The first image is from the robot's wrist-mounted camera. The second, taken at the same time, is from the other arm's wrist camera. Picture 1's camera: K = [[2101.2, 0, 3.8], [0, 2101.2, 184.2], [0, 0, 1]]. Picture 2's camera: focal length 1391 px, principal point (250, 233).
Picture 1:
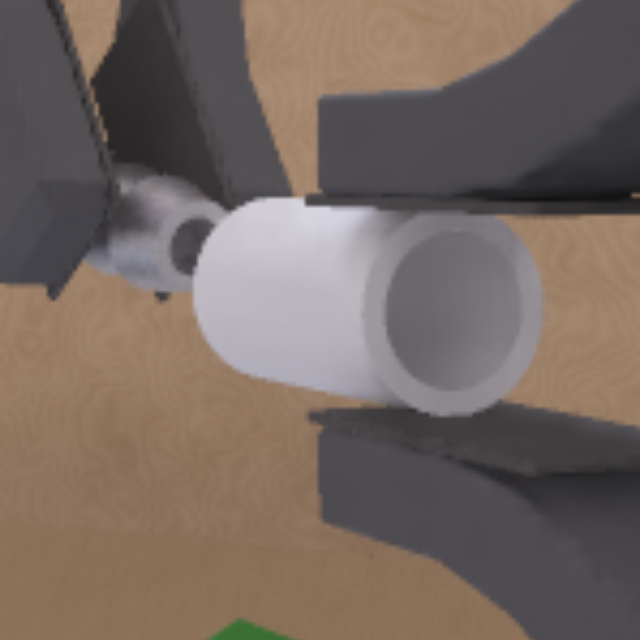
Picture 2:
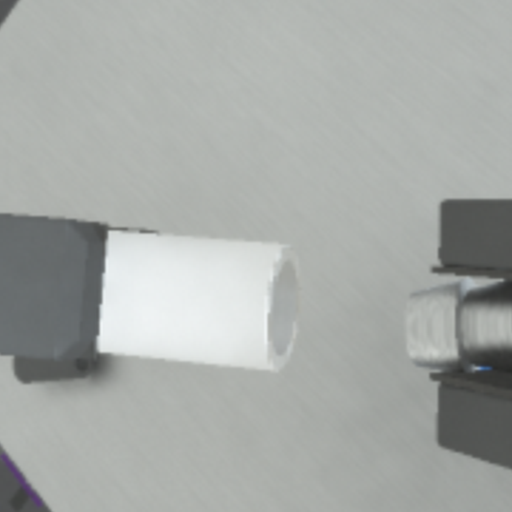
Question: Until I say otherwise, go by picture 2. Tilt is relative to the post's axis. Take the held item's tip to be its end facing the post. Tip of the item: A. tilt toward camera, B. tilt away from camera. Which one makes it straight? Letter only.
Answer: A
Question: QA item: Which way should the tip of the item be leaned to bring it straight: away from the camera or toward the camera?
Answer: The tip should be leaned 9.6° toward the camera.
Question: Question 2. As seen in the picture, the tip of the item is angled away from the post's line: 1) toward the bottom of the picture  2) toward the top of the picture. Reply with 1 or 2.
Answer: 1
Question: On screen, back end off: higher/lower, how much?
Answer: Higher, 7.1°
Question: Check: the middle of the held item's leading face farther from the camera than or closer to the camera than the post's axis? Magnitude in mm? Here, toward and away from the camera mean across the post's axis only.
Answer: 0.0 mm
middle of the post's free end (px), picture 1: (195, 246)
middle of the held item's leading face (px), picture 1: (273, 288)
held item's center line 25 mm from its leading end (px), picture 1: (426, 307)
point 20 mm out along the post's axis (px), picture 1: (318, 293)
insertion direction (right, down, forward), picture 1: [-0.46, -0.18, 0.87]
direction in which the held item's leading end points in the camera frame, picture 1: [-0.35, -0.01, 0.94]
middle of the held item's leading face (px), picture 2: (284, 308)
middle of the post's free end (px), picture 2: (417, 328)
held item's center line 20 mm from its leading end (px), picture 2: (136, 294)
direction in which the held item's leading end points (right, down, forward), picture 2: [0.96, 0.08, -0.28]
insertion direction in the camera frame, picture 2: [0.90, -0.06, -0.44]
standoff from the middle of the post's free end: 17.4 mm
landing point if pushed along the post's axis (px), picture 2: (416, 303)
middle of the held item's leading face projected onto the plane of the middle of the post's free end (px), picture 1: (168, 247)
